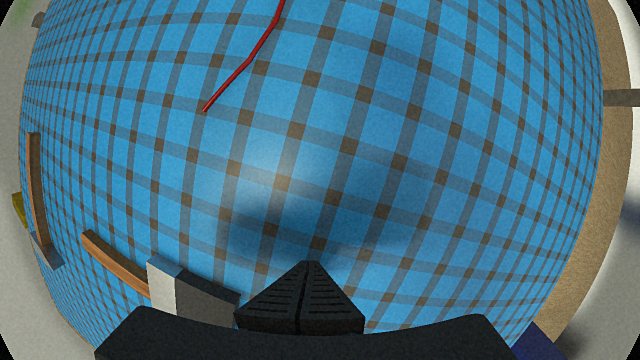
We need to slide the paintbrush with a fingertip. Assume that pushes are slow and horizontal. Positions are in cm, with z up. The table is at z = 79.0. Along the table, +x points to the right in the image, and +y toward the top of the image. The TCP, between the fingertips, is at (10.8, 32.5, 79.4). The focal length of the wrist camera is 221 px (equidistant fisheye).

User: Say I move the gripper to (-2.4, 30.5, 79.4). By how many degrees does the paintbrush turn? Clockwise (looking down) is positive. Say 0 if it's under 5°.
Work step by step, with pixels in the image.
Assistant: The push goes from (309, 269) to (143, 269).
In the image, it goes mostly left.
The center of mass is at (161, 294).
The push's line passes above the center of mass.
Pushing left, above the center of mass, turns it counterclockwise.
Answer: -17

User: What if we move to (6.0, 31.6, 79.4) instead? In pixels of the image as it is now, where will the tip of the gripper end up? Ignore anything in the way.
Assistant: (232, 276)
